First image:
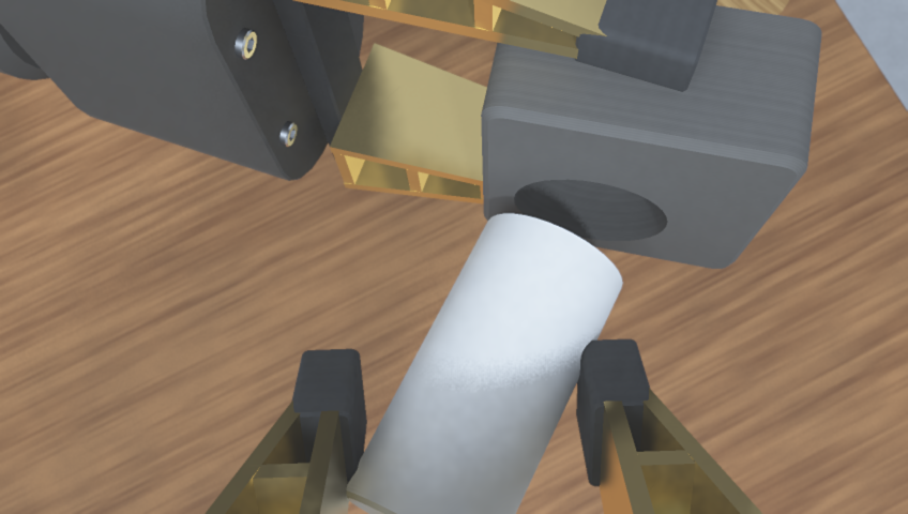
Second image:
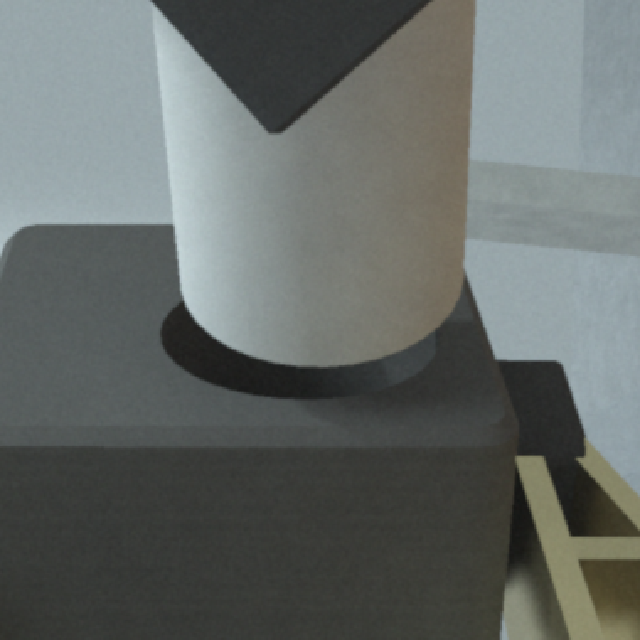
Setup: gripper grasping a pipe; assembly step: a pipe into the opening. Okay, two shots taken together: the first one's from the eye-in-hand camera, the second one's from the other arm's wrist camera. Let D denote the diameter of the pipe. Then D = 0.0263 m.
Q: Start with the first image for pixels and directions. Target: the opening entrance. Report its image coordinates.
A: (589, 212)
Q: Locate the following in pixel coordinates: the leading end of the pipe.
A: (553, 256)
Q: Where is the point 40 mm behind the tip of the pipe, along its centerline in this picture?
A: (451, 459)
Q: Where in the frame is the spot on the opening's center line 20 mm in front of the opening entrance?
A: (570, 319)
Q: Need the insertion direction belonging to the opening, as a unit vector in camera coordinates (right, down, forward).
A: [0.21, -0.93, 0.30]
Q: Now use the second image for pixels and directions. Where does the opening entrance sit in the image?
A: (298, 331)
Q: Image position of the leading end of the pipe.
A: (320, 270)
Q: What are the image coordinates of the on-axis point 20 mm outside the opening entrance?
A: (302, 139)
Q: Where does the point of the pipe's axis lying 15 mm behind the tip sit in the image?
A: (316, 137)
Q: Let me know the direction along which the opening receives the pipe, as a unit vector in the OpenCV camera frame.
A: [0.00, 0.92, 0.39]
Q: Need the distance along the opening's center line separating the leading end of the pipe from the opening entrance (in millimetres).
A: 8.8 mm
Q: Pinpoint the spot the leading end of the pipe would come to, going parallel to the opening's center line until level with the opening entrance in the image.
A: (318, 354)
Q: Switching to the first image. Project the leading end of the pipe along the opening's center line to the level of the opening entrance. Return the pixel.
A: (561, 210)
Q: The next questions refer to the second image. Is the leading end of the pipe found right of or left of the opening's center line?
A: right
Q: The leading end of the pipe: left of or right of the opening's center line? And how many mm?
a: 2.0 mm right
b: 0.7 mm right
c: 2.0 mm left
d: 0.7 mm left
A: a
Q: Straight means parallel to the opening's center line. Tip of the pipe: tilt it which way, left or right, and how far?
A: 3° to the left
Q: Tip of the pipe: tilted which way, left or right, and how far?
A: 3° to the right
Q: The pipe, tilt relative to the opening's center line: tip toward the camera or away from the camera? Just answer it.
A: away
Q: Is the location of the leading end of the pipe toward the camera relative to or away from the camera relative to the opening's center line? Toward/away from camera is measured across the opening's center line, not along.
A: toward
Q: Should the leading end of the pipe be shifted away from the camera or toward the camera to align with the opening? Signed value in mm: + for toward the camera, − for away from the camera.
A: -4.7
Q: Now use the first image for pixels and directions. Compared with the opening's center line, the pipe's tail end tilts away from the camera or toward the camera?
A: toward
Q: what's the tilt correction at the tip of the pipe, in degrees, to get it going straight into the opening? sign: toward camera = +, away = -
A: +4°
